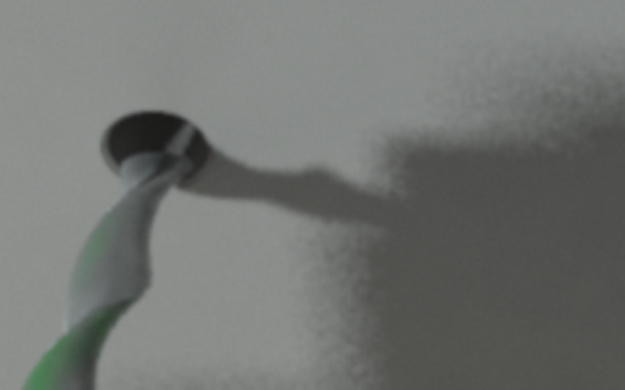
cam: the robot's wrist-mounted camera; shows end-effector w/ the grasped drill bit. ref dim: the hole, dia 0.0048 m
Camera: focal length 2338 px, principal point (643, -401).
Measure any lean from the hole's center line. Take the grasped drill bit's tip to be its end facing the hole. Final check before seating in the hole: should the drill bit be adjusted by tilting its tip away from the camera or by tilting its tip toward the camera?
It should be adjusted by tilting its tip 7° toward the camera.

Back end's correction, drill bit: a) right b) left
a

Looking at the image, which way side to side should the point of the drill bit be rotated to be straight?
Left

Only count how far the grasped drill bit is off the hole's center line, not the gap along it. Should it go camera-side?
Yes.

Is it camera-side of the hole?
No.

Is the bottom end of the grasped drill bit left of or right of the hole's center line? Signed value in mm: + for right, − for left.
0.2
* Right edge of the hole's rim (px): (208, 161)
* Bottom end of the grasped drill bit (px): (157, 166)
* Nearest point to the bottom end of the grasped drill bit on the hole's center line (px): (156, 156)
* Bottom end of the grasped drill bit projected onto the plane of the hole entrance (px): (158, 161)
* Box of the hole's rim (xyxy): [105, 114, 208, 187]
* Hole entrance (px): (157, 151)
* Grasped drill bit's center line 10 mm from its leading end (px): (98, 311)
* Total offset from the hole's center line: 0.7 mm
